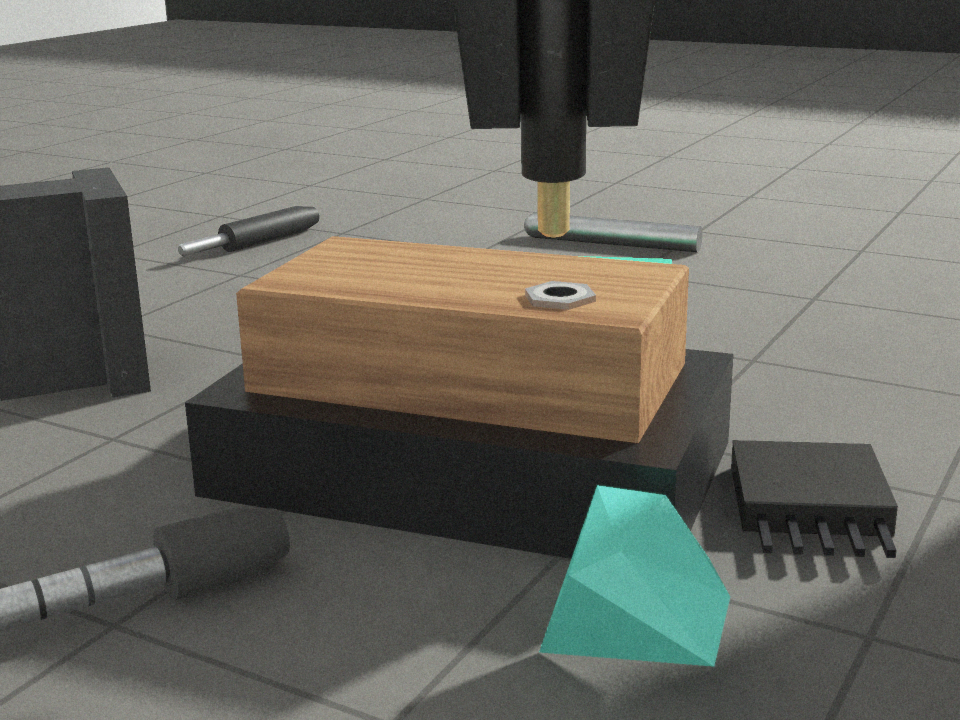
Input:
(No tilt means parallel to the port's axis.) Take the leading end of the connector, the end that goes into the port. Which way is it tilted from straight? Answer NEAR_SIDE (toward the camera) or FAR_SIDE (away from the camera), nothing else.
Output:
FAR_SIDE
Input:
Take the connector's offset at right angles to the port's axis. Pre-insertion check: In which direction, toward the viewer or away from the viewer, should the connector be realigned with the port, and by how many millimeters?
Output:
Away from the viewer, 3 mm
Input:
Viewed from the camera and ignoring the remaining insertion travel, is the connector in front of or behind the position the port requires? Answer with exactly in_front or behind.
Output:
in_front
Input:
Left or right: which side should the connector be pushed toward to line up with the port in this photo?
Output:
right
